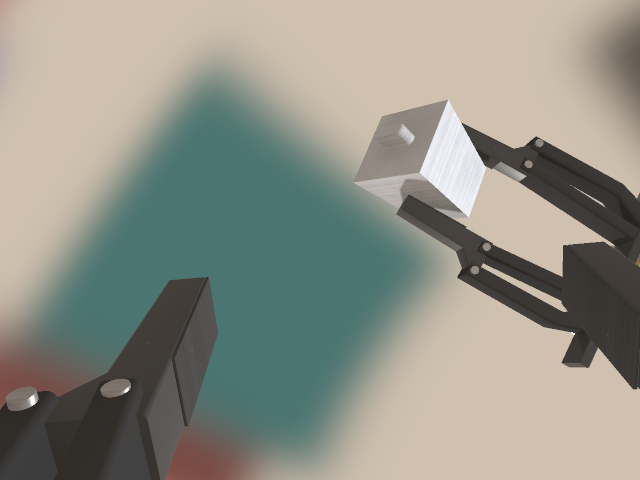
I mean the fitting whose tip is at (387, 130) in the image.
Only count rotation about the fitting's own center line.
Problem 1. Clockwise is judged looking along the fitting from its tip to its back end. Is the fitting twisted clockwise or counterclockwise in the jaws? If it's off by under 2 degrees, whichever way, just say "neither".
counterclockwise
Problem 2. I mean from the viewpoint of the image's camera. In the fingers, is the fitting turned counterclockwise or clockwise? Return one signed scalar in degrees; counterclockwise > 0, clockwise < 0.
11
